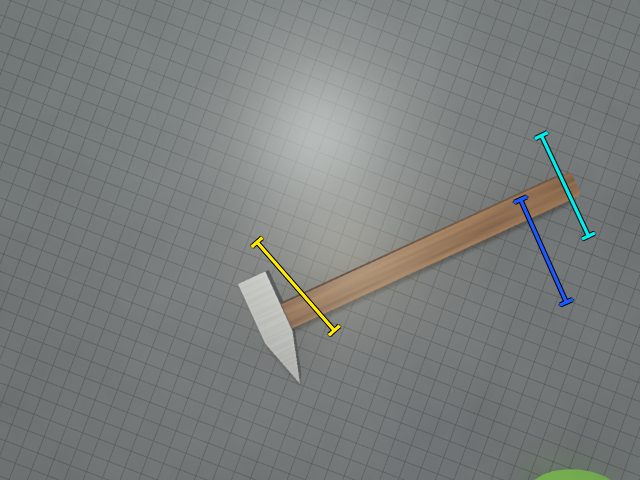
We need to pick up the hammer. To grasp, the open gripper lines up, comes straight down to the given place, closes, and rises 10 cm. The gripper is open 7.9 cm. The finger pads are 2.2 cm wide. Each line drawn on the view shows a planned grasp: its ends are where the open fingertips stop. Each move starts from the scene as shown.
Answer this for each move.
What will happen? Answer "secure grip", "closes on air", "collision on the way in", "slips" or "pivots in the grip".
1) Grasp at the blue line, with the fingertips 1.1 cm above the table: collision on the way in
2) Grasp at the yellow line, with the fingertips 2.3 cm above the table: closes on air
